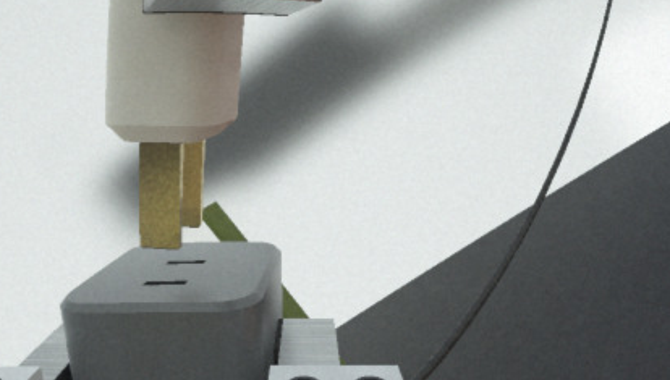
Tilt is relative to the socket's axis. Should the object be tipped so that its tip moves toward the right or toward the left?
Its tip should move toward the right.

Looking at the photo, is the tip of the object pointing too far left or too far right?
It's pointing too far left.

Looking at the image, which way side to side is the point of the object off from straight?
Left

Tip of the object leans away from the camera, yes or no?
Yes

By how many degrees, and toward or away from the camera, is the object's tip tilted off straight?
5.5 degrees, away from the camera.
